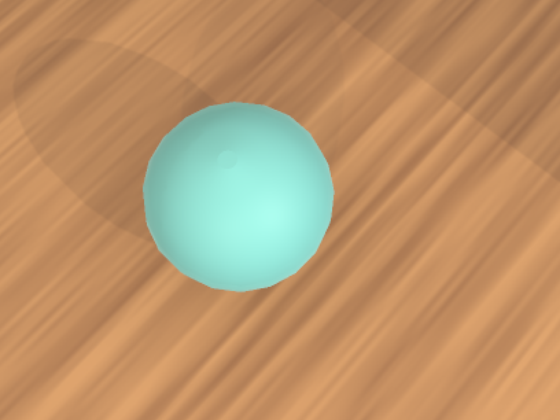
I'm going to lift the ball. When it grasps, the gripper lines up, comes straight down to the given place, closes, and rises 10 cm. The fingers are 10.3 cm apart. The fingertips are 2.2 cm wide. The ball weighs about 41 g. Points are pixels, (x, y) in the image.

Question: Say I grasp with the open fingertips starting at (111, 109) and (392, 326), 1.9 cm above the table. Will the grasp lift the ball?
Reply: Yes
